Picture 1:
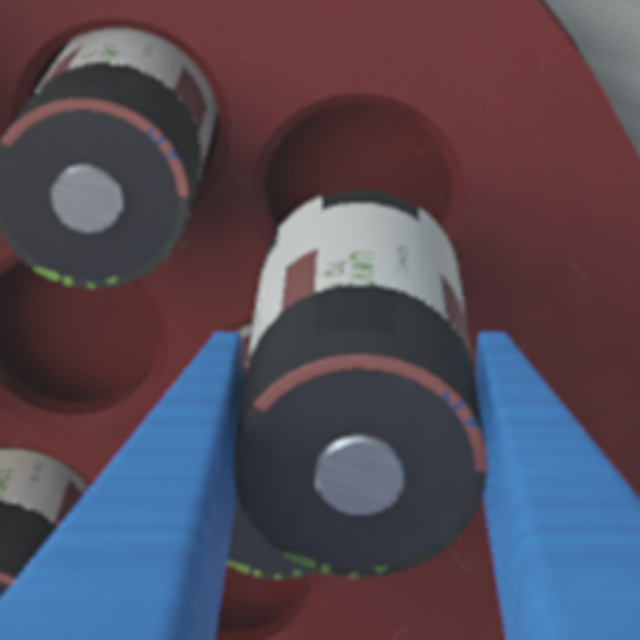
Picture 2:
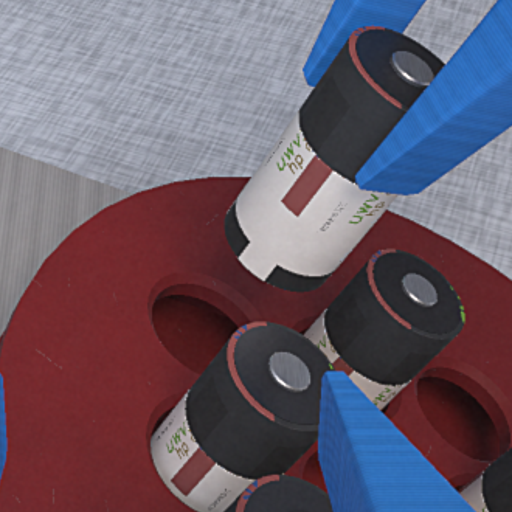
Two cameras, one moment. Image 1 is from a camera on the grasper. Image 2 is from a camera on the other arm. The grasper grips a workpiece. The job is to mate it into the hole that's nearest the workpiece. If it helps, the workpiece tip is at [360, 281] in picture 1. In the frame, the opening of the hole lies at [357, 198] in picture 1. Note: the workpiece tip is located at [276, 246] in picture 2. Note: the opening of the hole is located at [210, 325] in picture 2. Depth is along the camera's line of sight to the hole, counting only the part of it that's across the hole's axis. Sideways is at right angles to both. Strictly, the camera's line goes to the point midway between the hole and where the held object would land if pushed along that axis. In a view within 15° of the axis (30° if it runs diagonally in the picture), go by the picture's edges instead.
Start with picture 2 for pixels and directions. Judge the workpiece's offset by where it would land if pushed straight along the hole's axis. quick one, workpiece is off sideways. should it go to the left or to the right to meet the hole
to the left
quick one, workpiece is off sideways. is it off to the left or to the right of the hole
to the right
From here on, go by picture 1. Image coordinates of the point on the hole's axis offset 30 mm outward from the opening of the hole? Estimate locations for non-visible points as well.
[359, 276]
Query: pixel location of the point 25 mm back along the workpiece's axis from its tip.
[360, 363]
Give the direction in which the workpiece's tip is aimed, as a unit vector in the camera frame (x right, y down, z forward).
[0.02, -0.40, 0.92]
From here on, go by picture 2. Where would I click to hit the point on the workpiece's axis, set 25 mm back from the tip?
[338, 165]
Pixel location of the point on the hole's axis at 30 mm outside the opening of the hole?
[274, 241]
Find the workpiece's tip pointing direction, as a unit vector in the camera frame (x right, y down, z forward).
[-0.41, 0.59, 0.70]
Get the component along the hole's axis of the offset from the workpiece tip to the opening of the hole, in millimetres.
28.6
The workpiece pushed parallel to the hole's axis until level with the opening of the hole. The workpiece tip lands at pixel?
[215, 325]
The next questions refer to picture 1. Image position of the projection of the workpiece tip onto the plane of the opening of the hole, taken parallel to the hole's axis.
[358, 206]
